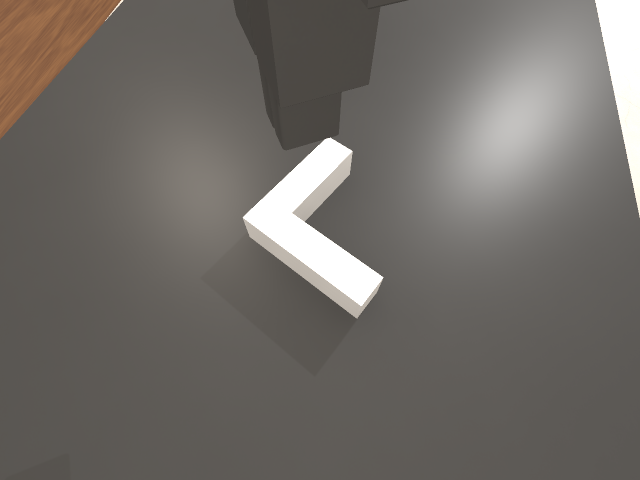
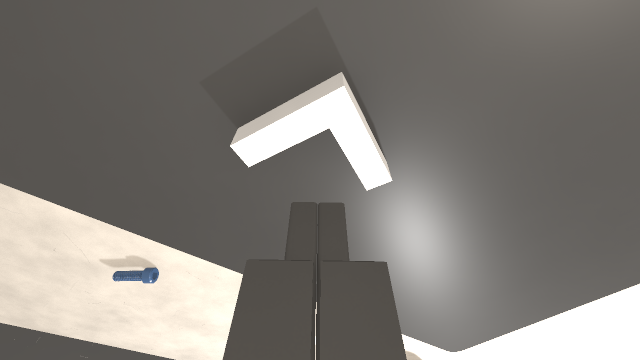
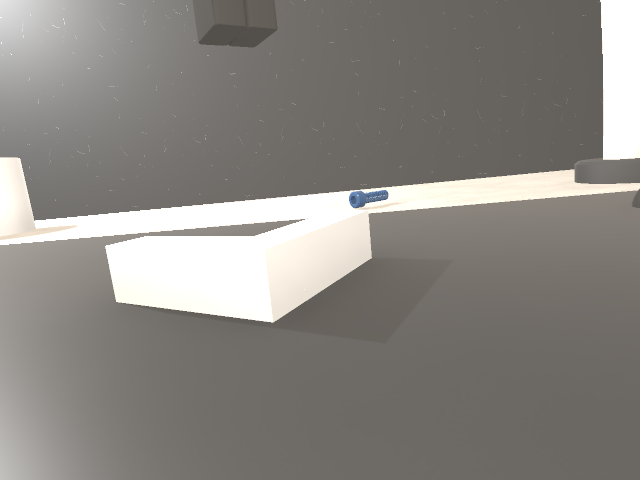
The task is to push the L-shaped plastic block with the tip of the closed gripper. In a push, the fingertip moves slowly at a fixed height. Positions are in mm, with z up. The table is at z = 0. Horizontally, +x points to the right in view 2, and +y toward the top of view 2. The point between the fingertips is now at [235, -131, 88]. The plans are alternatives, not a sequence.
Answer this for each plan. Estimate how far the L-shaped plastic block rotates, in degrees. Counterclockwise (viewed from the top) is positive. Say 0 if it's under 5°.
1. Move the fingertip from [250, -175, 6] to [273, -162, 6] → 22
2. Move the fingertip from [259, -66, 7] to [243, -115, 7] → 0
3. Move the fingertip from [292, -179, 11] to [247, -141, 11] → 0
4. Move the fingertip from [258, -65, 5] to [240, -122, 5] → 0
